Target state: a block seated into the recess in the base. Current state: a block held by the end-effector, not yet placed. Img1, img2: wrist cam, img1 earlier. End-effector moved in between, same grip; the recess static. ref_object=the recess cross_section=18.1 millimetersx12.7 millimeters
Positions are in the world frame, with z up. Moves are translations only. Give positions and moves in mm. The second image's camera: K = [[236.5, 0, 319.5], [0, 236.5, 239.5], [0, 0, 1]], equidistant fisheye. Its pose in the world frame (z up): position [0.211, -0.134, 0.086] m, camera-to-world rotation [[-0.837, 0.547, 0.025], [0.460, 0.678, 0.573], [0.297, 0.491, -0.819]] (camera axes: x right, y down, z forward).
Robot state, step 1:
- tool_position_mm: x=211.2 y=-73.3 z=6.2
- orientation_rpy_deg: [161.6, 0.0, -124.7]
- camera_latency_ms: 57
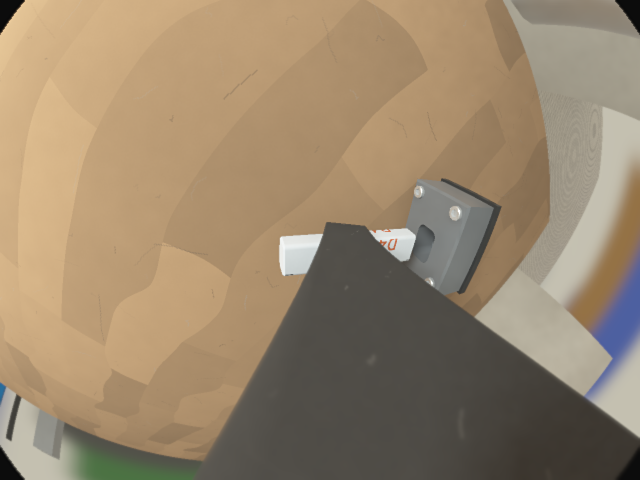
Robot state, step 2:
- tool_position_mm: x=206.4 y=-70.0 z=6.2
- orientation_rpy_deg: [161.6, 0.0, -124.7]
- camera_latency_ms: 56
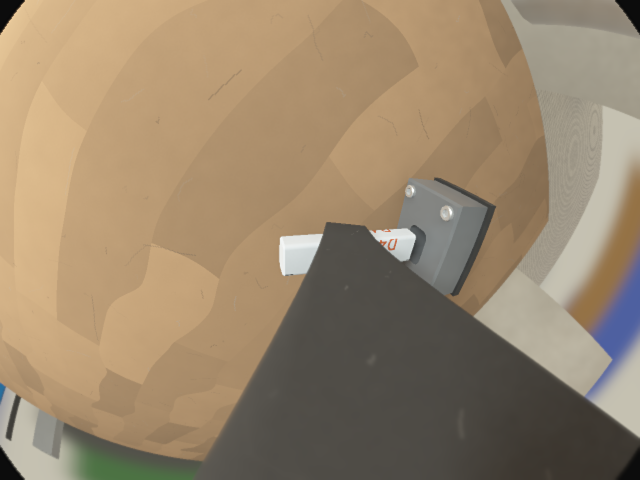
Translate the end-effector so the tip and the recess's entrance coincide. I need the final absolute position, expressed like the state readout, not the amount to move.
x=202.9 y=-66.6 z=5.9
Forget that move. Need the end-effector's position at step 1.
x=211.2 y=-73.3 z=6.2
